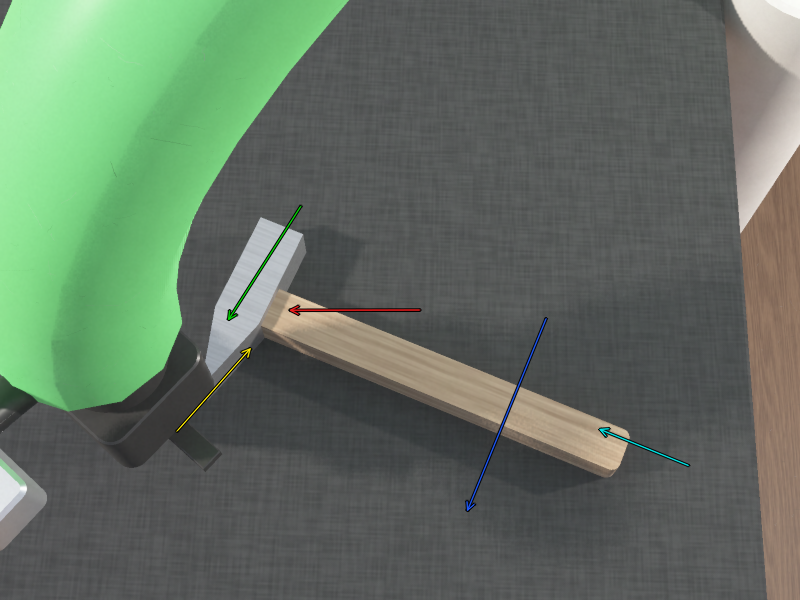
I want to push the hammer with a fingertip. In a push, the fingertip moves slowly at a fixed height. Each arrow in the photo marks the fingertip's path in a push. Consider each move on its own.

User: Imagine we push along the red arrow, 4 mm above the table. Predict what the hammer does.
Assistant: It slides, and turns clockwise by about 15° (seen from above).

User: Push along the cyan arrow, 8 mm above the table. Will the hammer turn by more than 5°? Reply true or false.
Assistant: false
